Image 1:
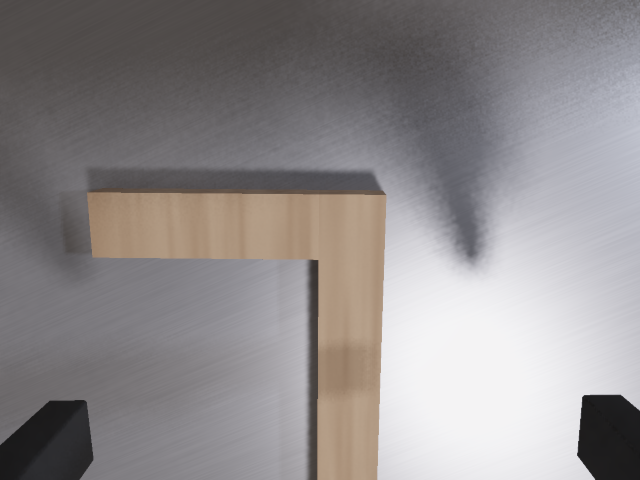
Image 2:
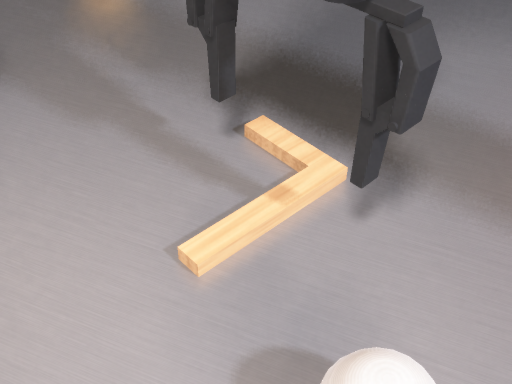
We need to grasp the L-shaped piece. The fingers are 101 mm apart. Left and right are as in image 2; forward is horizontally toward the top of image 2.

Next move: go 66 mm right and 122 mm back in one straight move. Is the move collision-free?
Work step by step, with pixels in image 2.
Path of the gripper's tip: (287, 133) to (458, 308)
Height above the table: 50 mm to 50 mm
Nothing is in the way.
Answer: Yes
